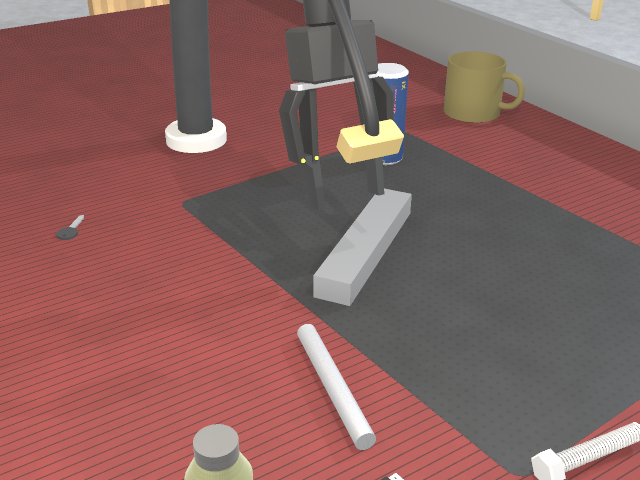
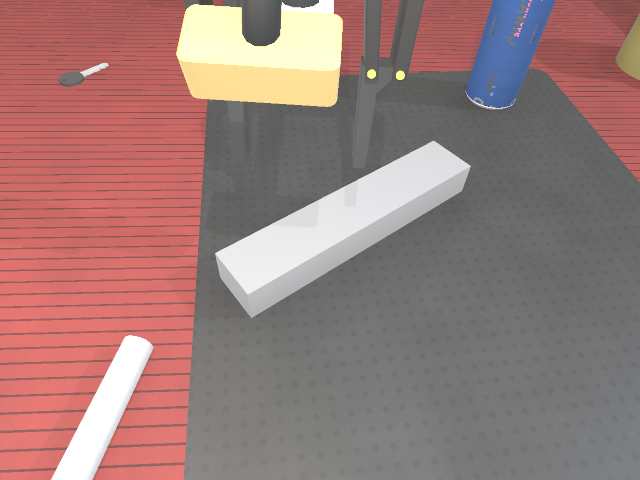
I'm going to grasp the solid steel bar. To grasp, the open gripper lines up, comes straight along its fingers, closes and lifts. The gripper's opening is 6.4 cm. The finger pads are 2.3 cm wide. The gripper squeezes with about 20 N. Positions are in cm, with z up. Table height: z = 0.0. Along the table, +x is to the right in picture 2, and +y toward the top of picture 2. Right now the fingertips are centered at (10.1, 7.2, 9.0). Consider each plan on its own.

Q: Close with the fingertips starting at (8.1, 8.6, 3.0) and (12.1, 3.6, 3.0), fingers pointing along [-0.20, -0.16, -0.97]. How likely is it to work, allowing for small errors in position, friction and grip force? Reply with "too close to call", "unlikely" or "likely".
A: unlikely

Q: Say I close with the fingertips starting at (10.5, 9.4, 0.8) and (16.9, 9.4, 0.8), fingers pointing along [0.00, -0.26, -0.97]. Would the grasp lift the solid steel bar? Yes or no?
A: No

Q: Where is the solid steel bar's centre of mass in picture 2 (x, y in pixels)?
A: (354, 218)
